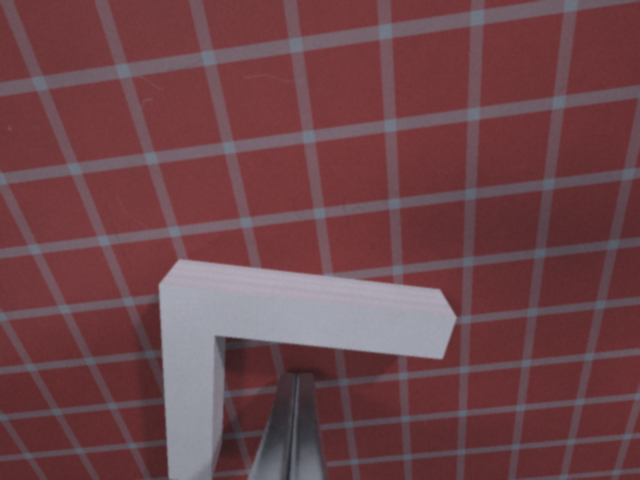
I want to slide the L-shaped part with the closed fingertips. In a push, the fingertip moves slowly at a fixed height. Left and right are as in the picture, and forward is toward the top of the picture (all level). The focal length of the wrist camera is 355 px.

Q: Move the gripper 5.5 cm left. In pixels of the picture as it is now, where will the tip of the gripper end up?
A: (148, 383)

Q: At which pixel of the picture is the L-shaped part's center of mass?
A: (255, 350)

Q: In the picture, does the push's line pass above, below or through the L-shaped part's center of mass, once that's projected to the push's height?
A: Below it

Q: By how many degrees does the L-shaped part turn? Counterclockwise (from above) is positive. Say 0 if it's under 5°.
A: -17

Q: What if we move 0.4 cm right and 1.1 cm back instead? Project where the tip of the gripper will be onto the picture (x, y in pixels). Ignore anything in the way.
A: (308, 402)
